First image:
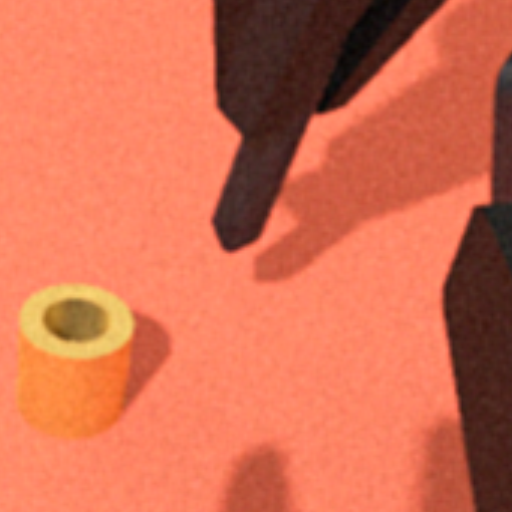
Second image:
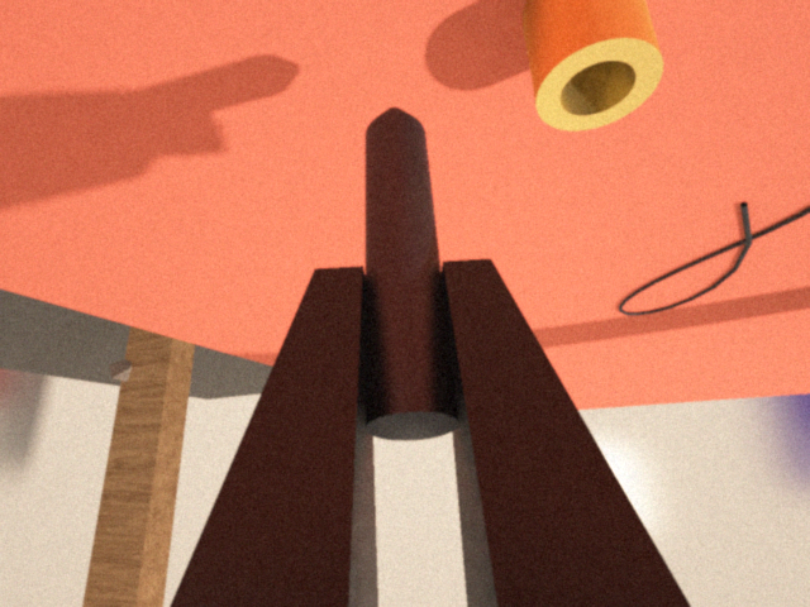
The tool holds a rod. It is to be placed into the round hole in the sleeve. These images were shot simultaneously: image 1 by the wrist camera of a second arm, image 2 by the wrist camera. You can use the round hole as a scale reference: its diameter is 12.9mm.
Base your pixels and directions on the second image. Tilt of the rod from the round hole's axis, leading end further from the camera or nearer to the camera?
further
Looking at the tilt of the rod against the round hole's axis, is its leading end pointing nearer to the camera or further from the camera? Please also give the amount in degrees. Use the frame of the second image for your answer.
further, 12 deg
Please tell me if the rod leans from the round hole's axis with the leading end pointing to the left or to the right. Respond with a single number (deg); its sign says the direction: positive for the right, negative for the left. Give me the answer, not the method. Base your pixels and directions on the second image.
-4
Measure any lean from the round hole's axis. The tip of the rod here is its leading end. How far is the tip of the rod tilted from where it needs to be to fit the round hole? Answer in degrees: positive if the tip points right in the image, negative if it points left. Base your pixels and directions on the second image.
-4°
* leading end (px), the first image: (228, 246)
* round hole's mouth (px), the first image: (76, 319)
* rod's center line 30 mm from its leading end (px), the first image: (271, 137)
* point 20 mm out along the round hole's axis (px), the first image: (82, 233)
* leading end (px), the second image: (394, 115)
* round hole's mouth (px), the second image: (597, 90)
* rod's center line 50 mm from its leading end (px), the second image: (408, 368)
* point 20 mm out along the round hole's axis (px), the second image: (618, 184)
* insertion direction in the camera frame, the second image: [-0.04, -0.94, 0.33]
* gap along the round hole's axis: 3.0 mm
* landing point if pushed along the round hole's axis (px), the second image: (393, 102)
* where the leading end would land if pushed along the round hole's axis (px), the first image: (226, 258)
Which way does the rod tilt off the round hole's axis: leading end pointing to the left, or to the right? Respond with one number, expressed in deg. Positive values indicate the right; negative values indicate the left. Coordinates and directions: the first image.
-8
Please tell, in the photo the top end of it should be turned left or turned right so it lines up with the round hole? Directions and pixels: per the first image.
left
